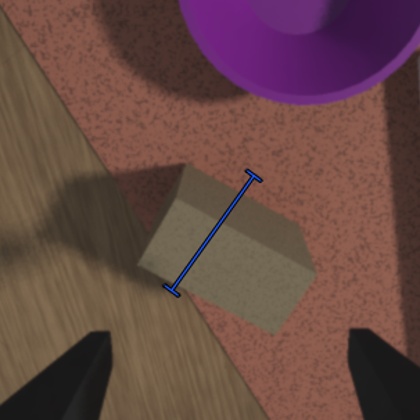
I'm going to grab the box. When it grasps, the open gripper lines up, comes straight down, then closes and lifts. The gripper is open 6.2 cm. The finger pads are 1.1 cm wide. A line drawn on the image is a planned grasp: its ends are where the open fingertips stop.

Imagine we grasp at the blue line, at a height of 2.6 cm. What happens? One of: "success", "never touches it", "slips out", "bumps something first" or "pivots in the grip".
success
